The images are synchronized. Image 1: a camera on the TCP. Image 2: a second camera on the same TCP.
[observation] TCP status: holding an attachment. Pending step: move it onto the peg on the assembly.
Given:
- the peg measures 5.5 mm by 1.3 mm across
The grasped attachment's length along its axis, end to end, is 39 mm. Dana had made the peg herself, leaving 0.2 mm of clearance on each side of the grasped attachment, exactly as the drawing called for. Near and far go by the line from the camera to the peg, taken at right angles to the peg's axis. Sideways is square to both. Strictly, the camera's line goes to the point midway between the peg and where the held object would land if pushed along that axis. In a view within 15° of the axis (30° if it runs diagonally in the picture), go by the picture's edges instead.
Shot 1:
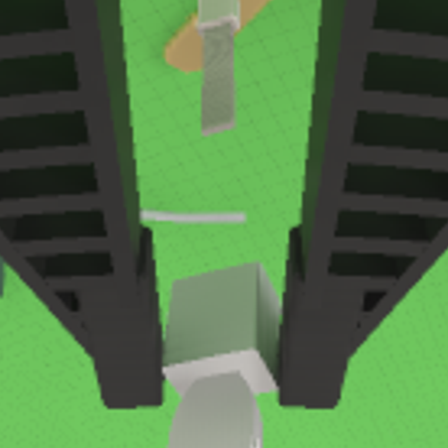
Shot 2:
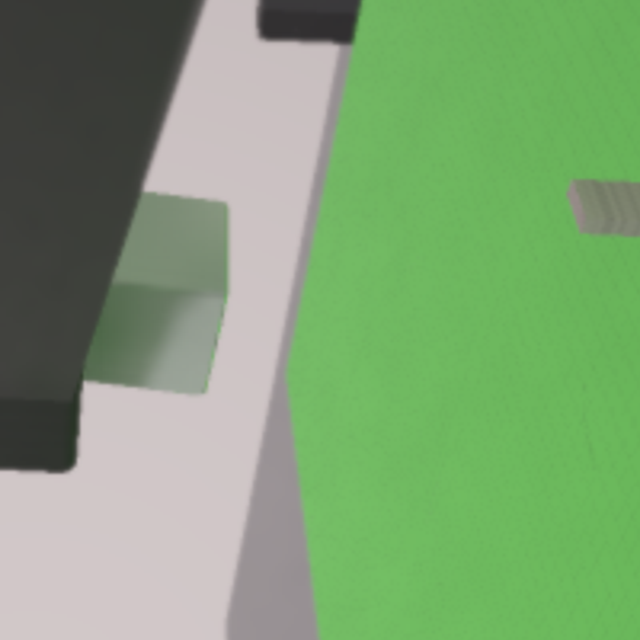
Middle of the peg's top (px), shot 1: [218, 129]
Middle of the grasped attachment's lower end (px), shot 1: [226, 290]
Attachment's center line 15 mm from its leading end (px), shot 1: [221, 364]
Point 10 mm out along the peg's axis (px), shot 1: [218, 166]
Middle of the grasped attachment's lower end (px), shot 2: [216, 299]
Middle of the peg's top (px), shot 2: [576, 206]
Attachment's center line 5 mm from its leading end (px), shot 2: [159, 291]
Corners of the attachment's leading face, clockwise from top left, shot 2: [228, 198], [228, 296], [204, 400], [206, 301]
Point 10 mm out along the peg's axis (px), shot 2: [446, 199]
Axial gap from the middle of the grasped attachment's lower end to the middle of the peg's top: 26.0 mm
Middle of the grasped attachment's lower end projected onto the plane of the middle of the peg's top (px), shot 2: [518, 314]
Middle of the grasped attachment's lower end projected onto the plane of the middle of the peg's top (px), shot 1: [226, 182]
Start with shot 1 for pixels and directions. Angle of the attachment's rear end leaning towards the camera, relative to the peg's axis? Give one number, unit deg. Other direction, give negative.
+2
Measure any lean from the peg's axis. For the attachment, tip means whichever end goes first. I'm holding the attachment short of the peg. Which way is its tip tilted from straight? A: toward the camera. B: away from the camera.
B
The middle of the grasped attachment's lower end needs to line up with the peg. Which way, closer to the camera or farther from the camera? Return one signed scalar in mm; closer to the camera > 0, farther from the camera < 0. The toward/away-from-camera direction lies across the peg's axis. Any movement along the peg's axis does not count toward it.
+12.4
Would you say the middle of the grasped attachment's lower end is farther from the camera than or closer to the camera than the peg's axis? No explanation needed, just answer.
Farther
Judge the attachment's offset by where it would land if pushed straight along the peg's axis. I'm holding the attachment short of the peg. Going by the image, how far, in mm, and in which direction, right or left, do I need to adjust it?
1.3 mm, left
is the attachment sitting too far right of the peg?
yes
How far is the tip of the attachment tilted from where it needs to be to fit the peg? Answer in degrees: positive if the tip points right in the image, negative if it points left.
+3°
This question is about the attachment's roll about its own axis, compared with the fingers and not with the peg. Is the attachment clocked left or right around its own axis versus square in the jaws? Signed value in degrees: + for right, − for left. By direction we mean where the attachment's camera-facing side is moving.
-22
